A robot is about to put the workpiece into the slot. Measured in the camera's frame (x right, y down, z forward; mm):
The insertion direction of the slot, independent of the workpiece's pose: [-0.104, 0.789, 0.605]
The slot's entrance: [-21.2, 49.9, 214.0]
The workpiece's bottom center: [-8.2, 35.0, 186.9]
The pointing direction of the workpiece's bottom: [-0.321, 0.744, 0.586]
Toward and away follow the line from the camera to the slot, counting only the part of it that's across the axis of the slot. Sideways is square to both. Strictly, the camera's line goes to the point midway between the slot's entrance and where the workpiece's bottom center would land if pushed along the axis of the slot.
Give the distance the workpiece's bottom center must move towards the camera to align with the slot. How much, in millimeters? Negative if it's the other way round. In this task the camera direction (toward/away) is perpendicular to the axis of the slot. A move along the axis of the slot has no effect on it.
-12.3
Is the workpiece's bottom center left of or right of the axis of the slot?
Right
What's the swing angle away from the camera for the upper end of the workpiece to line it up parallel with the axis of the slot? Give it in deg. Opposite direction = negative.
+1
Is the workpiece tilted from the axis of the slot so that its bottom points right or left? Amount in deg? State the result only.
Left, 13 degrees
